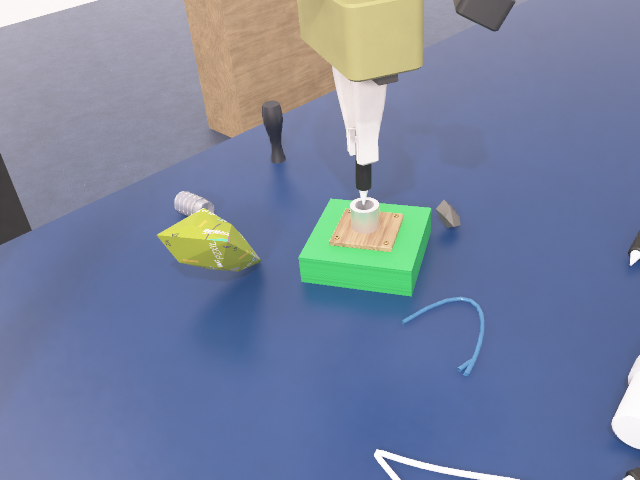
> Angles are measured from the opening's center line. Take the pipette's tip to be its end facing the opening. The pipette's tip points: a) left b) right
a
